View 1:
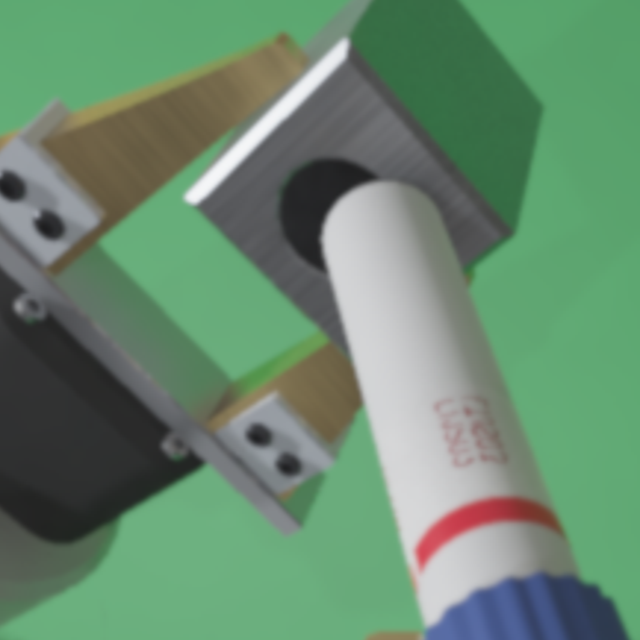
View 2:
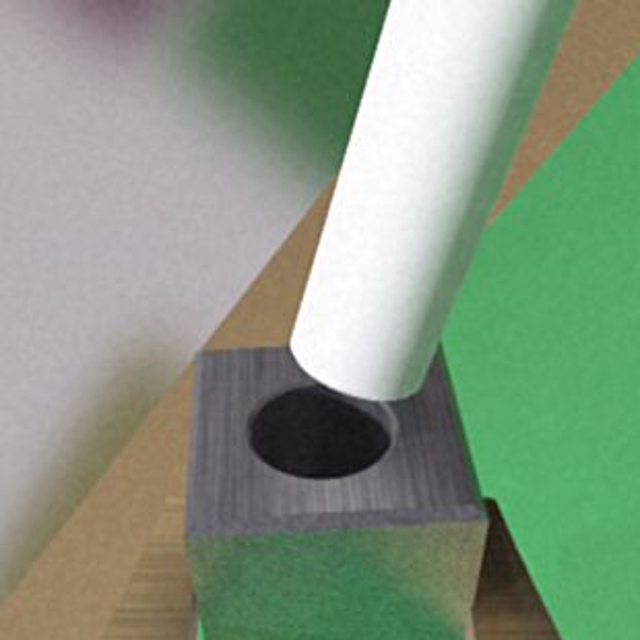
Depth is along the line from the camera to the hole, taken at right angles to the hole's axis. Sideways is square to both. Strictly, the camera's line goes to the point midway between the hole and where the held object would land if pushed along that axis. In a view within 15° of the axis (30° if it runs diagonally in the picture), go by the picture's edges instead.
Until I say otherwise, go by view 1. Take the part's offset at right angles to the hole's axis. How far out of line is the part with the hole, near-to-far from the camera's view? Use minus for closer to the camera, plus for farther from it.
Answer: -3.6 mm
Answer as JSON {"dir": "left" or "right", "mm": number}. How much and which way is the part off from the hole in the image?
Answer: {"dir": "right", "mm": 6.4}
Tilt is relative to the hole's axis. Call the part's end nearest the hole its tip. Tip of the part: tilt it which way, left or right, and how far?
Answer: 21° to the right
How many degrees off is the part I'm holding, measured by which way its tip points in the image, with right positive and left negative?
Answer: -21°
